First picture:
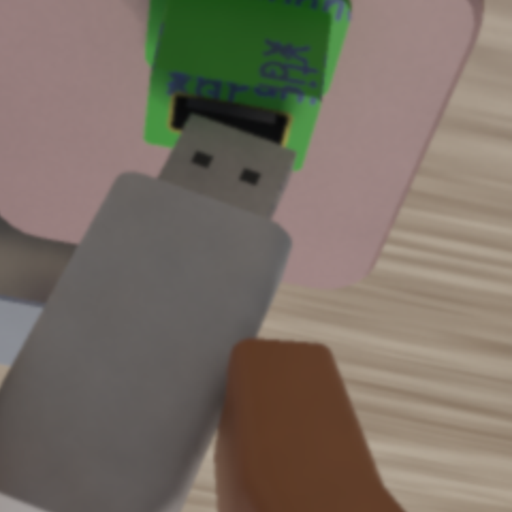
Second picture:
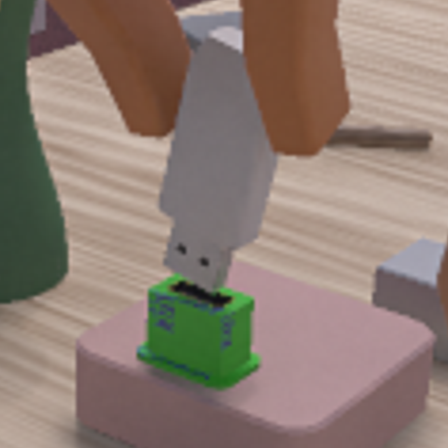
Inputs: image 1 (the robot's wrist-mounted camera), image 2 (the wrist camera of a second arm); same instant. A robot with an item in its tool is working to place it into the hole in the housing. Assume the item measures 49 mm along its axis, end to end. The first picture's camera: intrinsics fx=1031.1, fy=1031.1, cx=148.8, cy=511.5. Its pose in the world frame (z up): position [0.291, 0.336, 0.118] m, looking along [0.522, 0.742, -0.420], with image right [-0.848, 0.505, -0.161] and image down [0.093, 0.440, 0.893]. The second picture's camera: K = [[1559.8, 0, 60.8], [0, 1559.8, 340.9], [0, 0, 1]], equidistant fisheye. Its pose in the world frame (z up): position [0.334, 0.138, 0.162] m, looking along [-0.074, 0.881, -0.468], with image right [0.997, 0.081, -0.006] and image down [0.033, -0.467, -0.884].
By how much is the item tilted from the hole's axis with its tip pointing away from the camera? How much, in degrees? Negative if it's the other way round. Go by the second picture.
8
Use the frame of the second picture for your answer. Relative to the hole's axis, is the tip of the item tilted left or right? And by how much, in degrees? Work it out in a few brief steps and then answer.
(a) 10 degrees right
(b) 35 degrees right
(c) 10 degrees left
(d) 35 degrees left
Tip at (193, 276)
30 mm back along its center line: (227, 139)
If it were straight, that would be at (198, 127)
The difference has a component of 29.2 px right
At about 5.53 px/mm, that's 29.2 / 5.53 = 5.3 mm
Its tail end leans asin(5.3 / 30) = 10° that way, so its tip points left
Answer: c
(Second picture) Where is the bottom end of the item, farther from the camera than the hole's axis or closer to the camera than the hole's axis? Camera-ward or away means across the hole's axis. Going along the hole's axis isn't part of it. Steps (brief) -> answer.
The second picture: tip at (193, 276), hole at (200, 293)
The first picture: tip at (241, 146), hole at (229, 122)
Let g be the gap along the axis, d the offset away from the second picture's camera, and s the offset to the right in the second picture
s ≈ -1.5 mm
In the second picture it looks 3.3 mm out along the axis: 0.9 g + 0.44 d = 3.3
In the first picture it looks 1.7 mm across the axis (right is positive): 0.55 d - 0.83 s = 1.7
Solving: g = 3.3 mm, d = 0.8 mm
Answer: Farther
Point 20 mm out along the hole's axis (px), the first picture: (203, 269)
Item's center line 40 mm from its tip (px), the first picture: (92, 447)
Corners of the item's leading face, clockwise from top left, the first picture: (191, 111), (298, 149), (289, 180), (186, 143)
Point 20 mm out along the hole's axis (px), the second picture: (204, 196)
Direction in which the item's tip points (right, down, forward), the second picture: [-0.16, 0.79, 0.59]
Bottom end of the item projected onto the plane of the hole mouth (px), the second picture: (193, 291)
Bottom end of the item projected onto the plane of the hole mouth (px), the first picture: (244, 124)
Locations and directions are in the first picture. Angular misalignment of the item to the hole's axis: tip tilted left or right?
Right
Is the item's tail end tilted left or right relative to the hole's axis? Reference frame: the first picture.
Left
